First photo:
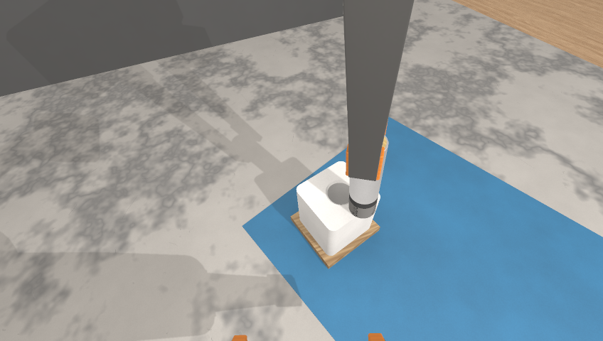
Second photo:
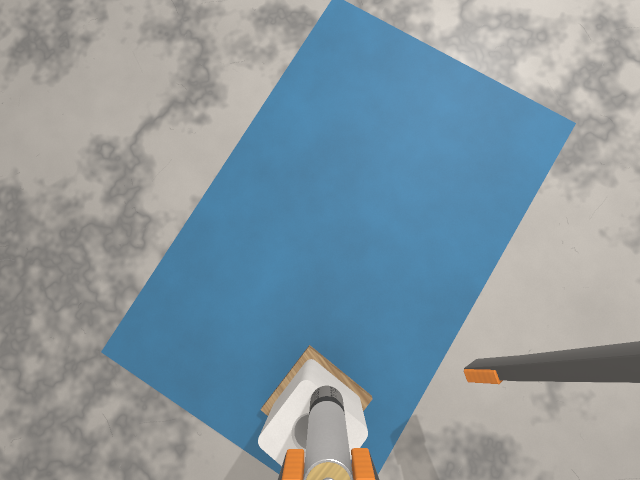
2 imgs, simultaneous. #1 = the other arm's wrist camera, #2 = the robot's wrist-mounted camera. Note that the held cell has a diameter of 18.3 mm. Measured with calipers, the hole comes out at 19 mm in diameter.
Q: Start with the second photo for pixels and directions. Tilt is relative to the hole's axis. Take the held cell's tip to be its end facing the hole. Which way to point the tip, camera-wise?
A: Away from the camera.

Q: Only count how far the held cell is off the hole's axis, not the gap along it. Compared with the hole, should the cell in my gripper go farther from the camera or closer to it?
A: It should go farther from the camera.

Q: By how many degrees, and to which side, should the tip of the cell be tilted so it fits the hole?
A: 1.6° to the right

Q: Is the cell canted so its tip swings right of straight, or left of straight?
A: Left

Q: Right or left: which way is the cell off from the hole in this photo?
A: It's off to the right.
